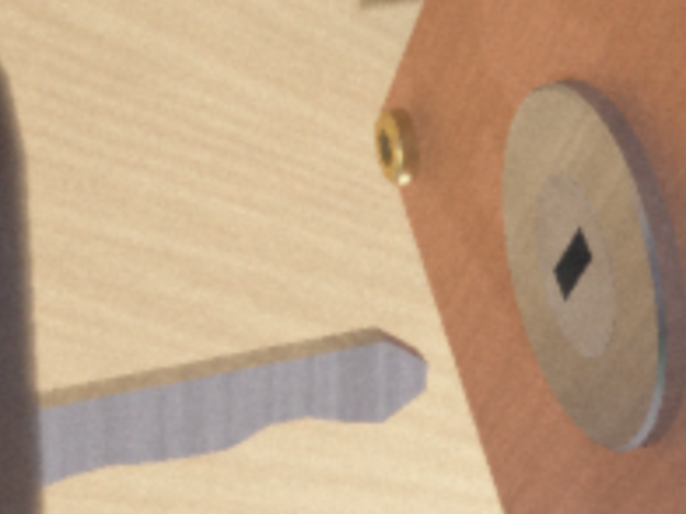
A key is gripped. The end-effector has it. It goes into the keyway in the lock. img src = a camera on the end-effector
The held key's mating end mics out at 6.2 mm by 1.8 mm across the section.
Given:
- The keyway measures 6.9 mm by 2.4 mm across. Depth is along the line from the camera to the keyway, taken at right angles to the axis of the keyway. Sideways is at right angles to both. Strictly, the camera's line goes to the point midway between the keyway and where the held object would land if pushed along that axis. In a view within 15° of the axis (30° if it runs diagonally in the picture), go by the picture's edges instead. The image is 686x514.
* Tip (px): (422, 368)
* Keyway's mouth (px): (573, 264)
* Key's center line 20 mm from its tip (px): (118, 430)
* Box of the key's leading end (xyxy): [416, 348, 428, 389]
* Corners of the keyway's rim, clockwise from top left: (580, 224), (593, 258), (565, 302), (553, 270)
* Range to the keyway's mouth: 13.0 cm
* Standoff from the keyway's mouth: 12.5 mm
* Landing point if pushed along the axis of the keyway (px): (595, 330)
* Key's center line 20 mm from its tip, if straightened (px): (117, 435)
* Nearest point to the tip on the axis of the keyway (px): (402, 298)

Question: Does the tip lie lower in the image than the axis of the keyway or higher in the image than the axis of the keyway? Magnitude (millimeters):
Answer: Lower, 4.5 mm

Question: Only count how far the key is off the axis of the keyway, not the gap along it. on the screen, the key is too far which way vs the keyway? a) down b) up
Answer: a

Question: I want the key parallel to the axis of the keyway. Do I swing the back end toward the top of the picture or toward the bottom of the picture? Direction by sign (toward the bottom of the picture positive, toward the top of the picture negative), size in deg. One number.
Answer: 1

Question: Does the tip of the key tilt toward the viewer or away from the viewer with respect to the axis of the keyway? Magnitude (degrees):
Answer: Away, 2°

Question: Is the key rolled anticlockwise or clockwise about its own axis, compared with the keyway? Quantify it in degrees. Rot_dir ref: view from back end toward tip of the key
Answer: Anticlockwise, 35°
